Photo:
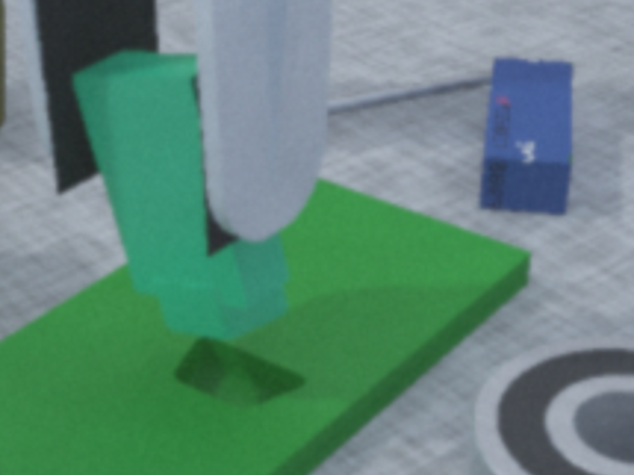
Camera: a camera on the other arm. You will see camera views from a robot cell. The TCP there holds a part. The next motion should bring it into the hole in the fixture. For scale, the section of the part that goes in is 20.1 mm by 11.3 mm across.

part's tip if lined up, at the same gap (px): (230, 323)
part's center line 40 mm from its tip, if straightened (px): (210, 74)
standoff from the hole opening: 9.6 mm
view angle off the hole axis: 55°
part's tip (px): (220, 319)
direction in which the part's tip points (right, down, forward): [0.20, 0.85, 0.49]
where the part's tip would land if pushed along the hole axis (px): (222, 370)
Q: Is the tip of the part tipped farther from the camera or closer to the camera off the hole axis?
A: closer
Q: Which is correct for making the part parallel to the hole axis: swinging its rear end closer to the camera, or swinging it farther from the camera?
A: closer
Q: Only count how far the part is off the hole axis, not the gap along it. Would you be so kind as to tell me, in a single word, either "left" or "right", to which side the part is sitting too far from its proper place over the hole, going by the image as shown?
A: left
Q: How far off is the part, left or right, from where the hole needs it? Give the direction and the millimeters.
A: 1.5 mm left
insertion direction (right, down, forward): [-0.02, 0.79, 0.61]
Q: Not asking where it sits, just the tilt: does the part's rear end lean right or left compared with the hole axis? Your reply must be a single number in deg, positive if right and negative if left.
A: -12
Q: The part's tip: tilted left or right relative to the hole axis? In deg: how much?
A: right, 12°
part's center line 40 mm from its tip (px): (152, 65)
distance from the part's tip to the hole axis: 1.9 mm
